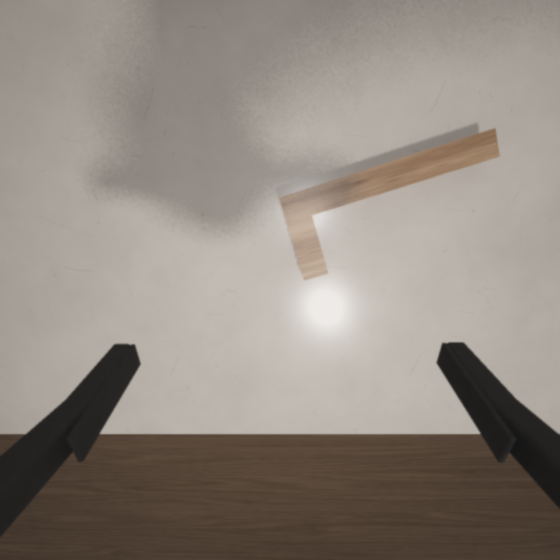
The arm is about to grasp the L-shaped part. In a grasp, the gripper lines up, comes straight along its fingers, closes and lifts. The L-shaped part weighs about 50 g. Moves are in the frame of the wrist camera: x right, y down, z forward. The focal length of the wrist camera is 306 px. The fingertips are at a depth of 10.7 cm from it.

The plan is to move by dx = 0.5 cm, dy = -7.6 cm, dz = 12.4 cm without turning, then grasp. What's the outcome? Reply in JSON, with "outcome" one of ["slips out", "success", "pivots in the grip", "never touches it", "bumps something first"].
{"outcome": "success"}

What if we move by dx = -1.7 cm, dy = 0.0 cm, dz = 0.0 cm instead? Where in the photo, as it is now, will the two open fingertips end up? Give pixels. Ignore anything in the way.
(90, 353) and (389, 352)

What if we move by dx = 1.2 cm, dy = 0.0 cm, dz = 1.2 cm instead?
(183, 346) and (452, 344)
